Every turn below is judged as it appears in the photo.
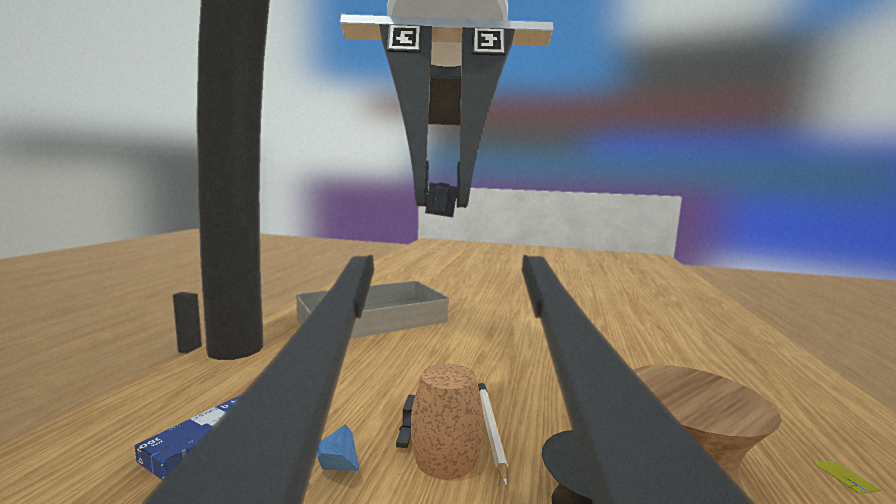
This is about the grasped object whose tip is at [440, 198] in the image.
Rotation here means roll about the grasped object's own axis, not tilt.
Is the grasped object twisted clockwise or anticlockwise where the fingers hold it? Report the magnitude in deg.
Clockwise, 7°
